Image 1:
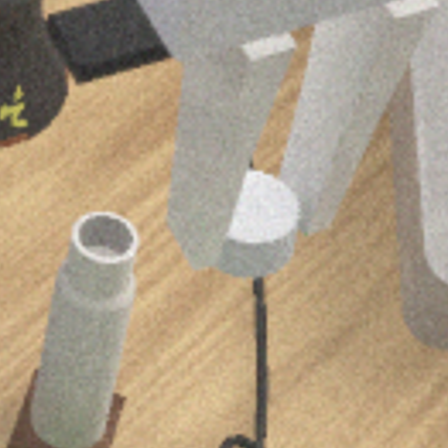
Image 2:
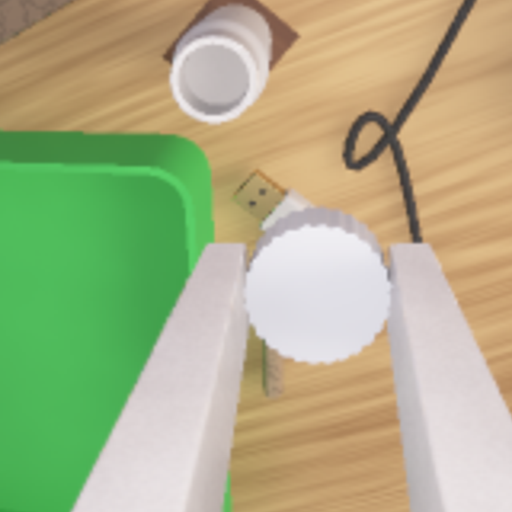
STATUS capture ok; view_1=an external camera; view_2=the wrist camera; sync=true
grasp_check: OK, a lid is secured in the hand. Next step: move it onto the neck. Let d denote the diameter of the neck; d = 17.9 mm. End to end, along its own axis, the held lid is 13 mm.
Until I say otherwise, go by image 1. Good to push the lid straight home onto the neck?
Not yet. Tilt the lid's back end 4° right, pivoting on its leading end. Shift the lid 34.8 mm left and 12.9 mm to the far side. Then push it straight on.
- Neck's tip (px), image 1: (105, 236)
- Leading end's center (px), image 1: (244, 241)
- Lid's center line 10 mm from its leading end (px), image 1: (248, 213)
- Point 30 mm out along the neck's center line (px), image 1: (120, 160)
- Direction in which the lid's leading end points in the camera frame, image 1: [0.00, 0.78, 0.62]
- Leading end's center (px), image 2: (318, 272)
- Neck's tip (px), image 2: (213, 79)
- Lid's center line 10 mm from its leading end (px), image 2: (317, 290)
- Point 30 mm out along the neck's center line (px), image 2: (199, 105)
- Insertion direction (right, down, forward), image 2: [-0.05, -0.22, 0.97]
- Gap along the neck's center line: 26.2 mm
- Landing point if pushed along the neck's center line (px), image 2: (312, 226)
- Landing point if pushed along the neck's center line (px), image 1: (227, 306)
